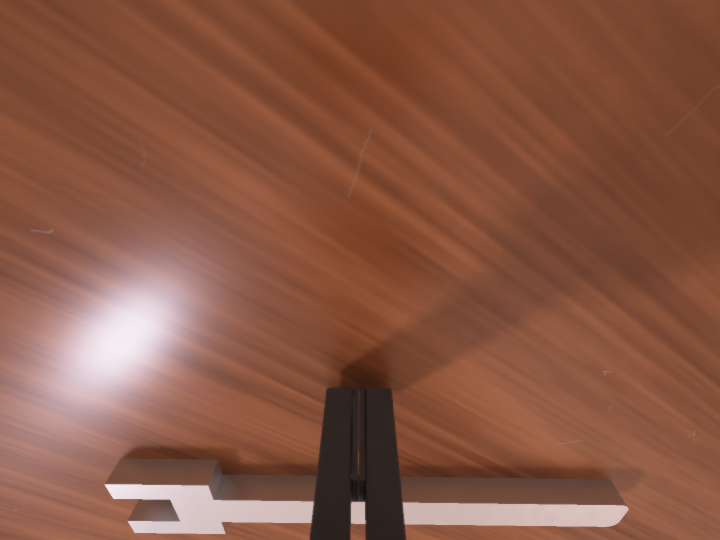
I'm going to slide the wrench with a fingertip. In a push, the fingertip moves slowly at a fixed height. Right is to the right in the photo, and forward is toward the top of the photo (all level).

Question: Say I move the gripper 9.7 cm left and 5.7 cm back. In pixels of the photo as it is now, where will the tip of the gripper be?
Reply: (128, 489)

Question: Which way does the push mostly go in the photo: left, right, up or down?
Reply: left

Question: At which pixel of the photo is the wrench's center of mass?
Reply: (349, 499)

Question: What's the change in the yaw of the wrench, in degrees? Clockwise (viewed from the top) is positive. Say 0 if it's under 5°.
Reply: -9

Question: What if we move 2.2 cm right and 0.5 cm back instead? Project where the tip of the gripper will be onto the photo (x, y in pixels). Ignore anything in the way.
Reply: (423, 407)
